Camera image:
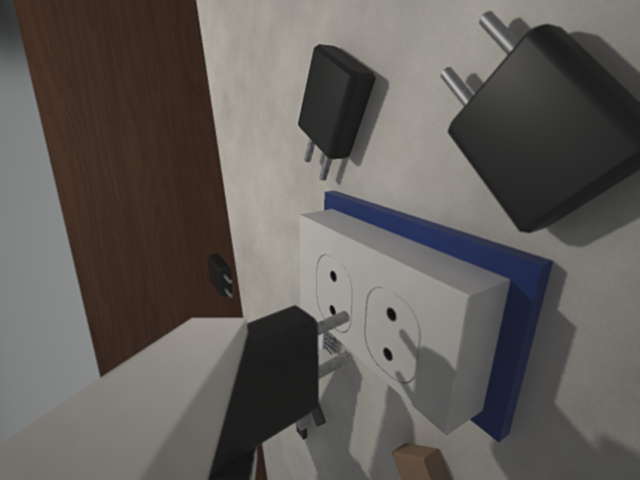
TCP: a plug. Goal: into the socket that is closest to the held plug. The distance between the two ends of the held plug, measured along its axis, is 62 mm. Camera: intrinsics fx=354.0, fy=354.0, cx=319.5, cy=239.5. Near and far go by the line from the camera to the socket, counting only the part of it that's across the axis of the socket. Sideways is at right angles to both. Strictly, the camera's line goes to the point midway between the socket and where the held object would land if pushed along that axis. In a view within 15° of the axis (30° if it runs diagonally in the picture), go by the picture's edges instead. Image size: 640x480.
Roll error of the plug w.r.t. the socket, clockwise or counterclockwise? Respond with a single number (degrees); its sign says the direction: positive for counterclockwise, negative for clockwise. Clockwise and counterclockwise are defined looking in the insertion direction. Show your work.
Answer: Across its tip, its midline runs from (345, 362) to (346, 311)
Matched to the socket, that would run from (345, 361) to (347, 311)
So it's rolled about 1° counterclockwise
Final answer: 1
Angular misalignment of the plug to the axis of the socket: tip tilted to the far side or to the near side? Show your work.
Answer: Tip at (346, 337)
30 mm back along its center line: (280, 370)
If it were straight, that would be at (276, 365)
The difference has a component of 2.1 px to the near side
At about 0.98 px/mm, that's 2.1 / 0.98 = 2.1 mm
Its back end leans asin(2.1 / 30) = 4° that way, so its tip points to the far side
Final answer: Far side
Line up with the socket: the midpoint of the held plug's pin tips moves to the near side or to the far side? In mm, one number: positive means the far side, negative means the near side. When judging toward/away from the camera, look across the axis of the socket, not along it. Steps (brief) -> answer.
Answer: Tip at (346, 337), socket at (389, 334)
Gap along the axis ≈ 18.1 mm
Pushed straight in, it lands at (381, 323)
Its miss has a component of 2.9 px to the far side
Scale that way ≈ 1.45 px/mm
Offset = 2.9 / 1.45 = 2.0 mm
Final answer: -2.0
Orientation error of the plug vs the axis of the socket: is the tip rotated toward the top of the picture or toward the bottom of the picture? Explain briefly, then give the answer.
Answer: Tip at (346, 337)
30 mm back along its center line: (280, 370)
If it were straight, that would be at (276, 365)
The difference has a component of 6.6 px toward the bottom of the picture
At about 3.06 px/mm, that's 6.6 / 3.06 = 2.2 mm
Its back end leans asin(2.2 / 30) = 4° that way, so its tip points toward the top of the picture
Final answer: Up
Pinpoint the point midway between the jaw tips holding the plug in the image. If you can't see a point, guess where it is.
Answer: (227, 390)
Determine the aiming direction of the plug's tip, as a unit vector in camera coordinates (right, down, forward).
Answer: [0.78, -0.21, 0.59]
